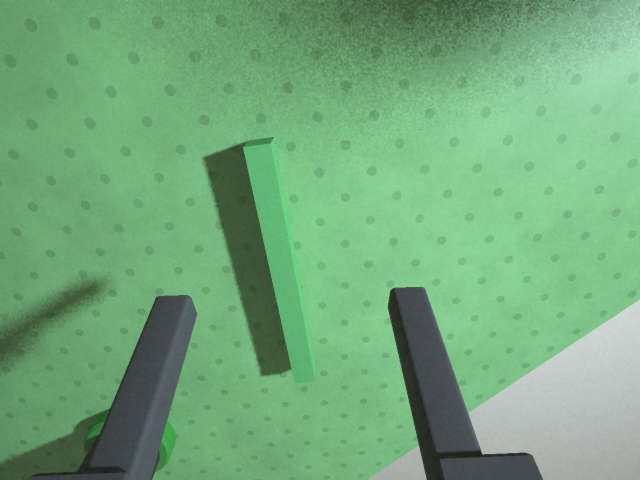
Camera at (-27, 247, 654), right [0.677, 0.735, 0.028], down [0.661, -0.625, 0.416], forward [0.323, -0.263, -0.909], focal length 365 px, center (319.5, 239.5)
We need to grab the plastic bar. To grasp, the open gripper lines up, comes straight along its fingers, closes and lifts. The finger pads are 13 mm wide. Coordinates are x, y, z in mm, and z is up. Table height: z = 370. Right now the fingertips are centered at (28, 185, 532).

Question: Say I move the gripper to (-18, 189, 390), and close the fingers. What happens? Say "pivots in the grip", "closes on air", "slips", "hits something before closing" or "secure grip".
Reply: secure grip

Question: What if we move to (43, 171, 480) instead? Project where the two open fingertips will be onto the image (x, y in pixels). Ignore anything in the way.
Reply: (227, 280) and (367, 275)

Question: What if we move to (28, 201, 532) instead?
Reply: (221, 281) and (420, 274)

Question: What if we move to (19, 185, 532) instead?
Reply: (176, 291) and (374, 284)

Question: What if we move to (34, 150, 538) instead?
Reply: (148, 370) and (334, 363)

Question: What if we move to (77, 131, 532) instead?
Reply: (202, 431) and (362, 425)

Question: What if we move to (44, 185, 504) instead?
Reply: (237, 290) and (396, 285)

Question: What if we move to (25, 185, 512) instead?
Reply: (202, 275) and (375, 269)

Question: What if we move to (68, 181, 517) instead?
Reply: (265, 342) and (427, 336)
